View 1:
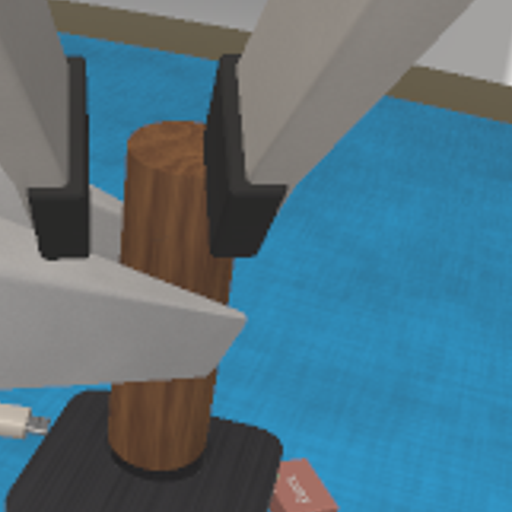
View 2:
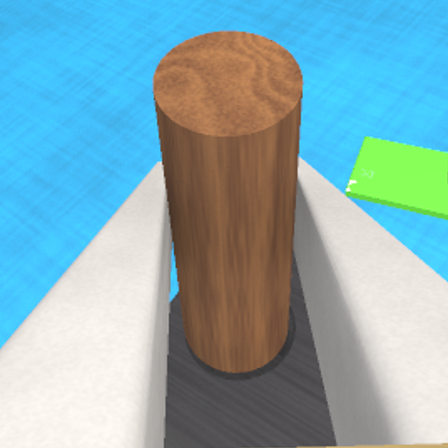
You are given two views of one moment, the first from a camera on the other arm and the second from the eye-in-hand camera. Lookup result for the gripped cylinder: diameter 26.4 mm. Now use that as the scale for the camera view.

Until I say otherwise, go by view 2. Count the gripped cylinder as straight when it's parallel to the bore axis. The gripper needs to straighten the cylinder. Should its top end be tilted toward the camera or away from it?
away

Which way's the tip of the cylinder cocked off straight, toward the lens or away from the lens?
Away

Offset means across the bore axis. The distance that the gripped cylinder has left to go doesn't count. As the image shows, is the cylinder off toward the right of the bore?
No

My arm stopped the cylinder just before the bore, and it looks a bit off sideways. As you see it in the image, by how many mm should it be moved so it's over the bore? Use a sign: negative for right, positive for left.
-0.7 mm

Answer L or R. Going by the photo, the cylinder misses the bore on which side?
L

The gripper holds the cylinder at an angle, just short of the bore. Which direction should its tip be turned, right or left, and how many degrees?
Right, 5.1 degrees

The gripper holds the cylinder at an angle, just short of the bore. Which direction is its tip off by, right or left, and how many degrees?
Left, 5.1 degrees
